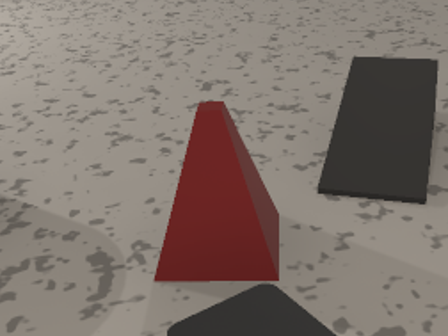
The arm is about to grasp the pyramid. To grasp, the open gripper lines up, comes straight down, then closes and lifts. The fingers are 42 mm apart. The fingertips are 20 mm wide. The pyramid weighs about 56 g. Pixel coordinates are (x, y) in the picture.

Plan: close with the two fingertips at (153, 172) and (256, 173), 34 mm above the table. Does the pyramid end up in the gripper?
Yes.
